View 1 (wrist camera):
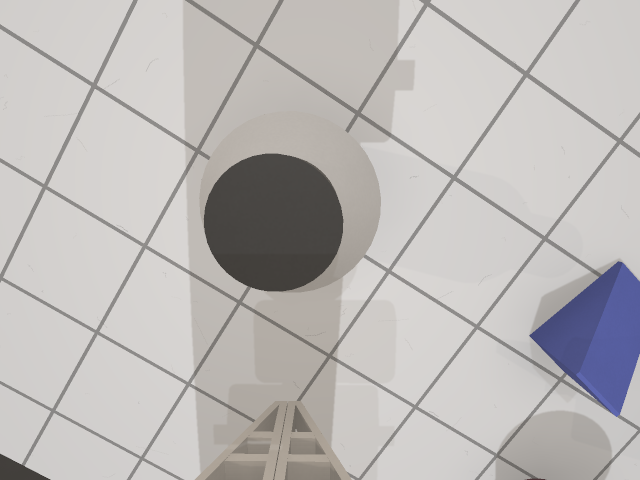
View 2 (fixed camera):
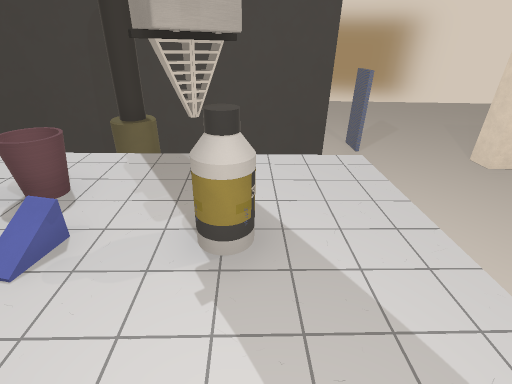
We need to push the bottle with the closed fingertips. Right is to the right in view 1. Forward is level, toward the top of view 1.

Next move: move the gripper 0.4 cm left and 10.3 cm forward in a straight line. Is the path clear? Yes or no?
No
